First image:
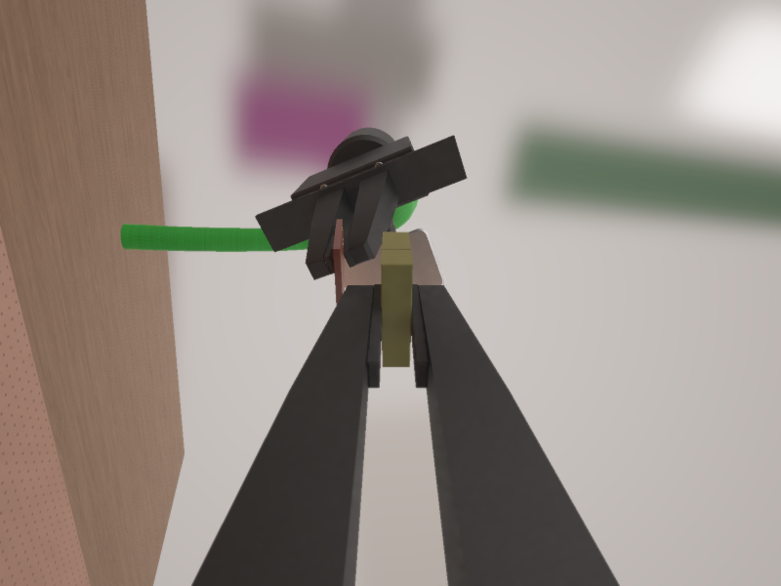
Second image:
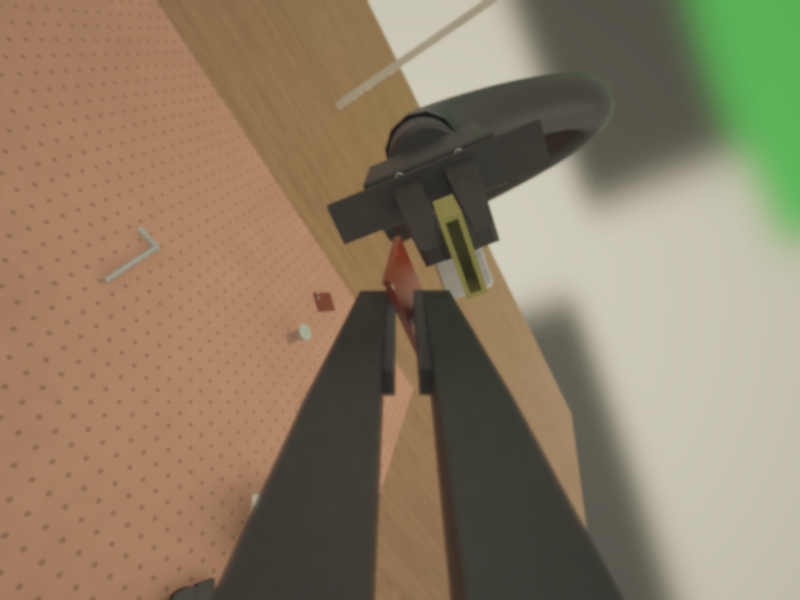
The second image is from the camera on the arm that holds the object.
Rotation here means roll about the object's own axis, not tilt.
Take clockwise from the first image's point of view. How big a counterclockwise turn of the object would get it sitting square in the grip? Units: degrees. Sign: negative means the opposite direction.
22

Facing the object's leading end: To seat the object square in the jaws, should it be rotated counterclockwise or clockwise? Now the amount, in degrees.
22 degrees counterclockwise
